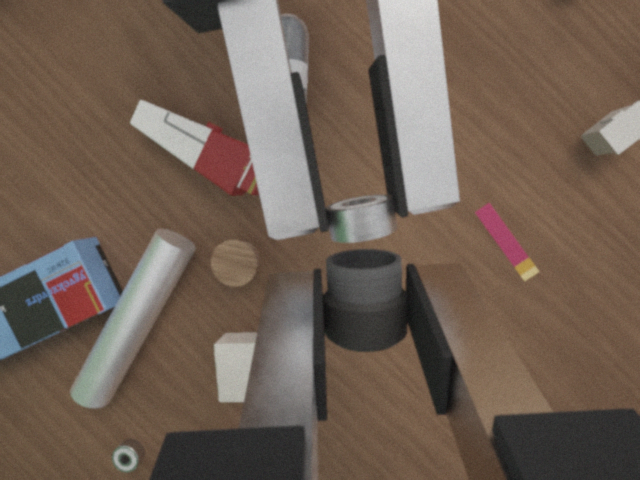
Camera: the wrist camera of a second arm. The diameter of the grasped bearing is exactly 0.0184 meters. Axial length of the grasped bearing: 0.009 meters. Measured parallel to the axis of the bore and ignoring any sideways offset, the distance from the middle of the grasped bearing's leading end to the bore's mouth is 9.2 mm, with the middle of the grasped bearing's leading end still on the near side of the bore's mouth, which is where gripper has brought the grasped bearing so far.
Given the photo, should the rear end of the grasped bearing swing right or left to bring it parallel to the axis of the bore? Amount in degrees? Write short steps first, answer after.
Leading end at (363, 232)
10 mm back along its center line: (357, 196)
If it were straight, that would be at (362, 195)
The difference has a component of 4.8 px left
At about 3.76 px/mm, that's 4.8 / 3.76 = 1.3 mm
Its rear end leans asin(1.3 / 10) = 7° that way, so its leading end points right
Final answer: Right, 7 degrees
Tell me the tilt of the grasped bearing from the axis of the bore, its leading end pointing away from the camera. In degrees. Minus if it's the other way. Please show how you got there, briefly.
Leading end at (363, 232)
10 mm back along its center line: (357, 196)
If it were straight, that would be at (362, 195)
The difference has a component of 0.1 px closer to the camera
At about 0.52 px/mm, that's 0.1 / 0.52 = 0.2 mm
Its rear end leans asin(0.2 / 10) = 1° that way, so its leading end points farther from the camera
Final answer: 1
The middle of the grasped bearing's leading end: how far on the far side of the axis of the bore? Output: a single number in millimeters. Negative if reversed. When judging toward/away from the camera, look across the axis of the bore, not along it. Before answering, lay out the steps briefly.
Leading end at (363, 232), bore at (363, 258)
Gap along the axis ≈ 9.2 mm
Pushed straight in, it lands at (364, 264)
Its miss has a component of 6.1 px closer to the camera
Scale that way ≈ 1.02 px/mm
Offset = 6.1 / 1.02 = 6.0 mm
Final answer: -6.0
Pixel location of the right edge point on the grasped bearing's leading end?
(397, 227)
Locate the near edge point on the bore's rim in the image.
(363, 268)
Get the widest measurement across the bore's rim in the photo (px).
66 px
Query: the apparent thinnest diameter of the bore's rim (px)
19 px
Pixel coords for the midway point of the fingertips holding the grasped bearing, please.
(361, 218)
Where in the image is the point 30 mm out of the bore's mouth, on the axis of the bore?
(359, 154)
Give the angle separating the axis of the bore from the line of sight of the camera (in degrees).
74 degrees
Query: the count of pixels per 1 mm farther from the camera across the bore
1.0
